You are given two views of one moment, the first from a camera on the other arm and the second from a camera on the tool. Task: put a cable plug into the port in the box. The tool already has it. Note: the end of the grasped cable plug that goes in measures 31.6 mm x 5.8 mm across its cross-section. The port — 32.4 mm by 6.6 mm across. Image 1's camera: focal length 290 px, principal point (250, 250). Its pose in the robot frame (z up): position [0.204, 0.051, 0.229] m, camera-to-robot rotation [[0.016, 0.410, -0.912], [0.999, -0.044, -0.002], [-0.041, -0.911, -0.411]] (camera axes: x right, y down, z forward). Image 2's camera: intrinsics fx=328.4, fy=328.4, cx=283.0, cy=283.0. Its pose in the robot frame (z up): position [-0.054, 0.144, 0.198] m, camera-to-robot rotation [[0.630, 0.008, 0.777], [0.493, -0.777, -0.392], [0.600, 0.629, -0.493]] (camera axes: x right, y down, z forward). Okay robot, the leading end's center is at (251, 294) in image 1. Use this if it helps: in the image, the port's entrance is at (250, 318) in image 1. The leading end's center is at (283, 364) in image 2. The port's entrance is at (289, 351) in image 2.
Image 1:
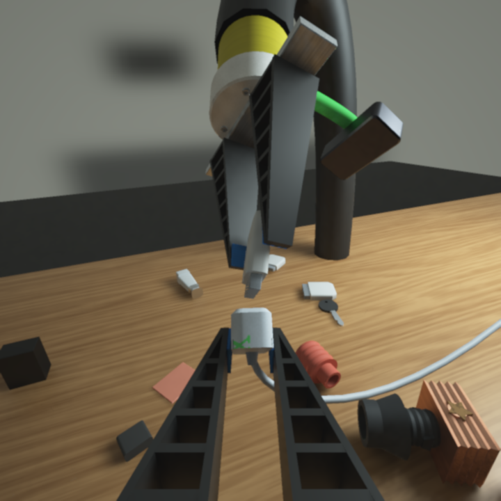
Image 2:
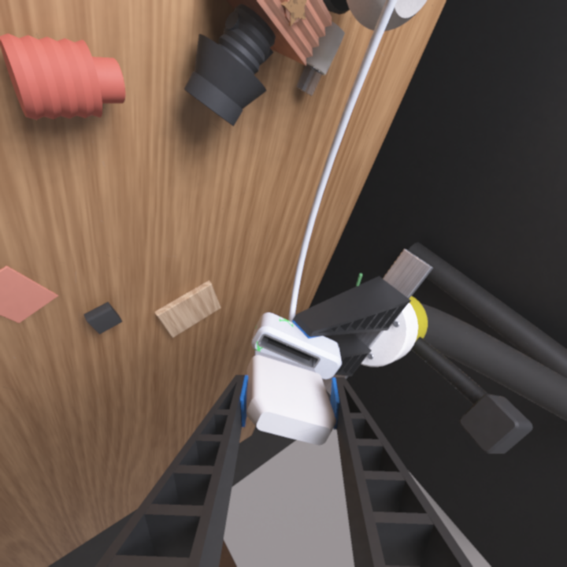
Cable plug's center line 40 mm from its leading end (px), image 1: (260, 226)
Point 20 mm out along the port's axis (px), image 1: (249, 281)
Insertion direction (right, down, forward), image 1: [0.04, 0.92, -0.38]
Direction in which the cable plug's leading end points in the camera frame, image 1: [-0.13, 0.94, -0.31]
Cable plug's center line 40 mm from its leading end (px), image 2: (293, 423)
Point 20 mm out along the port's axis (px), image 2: (287, 377)
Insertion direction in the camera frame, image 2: [0.05, -0.43, 0.90]
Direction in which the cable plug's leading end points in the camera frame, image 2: [-0.09, -0.32, 0.94]
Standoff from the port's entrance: 13.7 mm
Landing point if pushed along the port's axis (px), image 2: (284, 347)
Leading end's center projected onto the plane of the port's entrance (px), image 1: (252, 319)
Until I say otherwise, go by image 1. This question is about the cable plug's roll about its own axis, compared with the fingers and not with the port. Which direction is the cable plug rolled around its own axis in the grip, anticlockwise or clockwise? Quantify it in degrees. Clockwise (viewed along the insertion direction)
Clockwise, 21.9°
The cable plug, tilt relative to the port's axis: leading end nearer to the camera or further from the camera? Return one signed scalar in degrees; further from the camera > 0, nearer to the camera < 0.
+3.9
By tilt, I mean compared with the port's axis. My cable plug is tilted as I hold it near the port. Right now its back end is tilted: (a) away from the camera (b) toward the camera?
b
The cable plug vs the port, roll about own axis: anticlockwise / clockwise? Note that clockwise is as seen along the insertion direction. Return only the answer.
Anticlockwise
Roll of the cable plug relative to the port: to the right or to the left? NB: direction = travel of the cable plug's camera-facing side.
Right
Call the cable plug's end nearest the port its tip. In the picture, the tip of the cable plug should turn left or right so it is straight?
right
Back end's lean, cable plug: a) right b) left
a
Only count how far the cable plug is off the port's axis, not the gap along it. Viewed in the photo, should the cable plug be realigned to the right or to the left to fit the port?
Left
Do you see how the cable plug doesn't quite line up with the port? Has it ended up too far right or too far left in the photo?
It's ended up too far right.
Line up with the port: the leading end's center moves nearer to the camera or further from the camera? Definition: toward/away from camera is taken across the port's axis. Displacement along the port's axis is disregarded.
Nearer
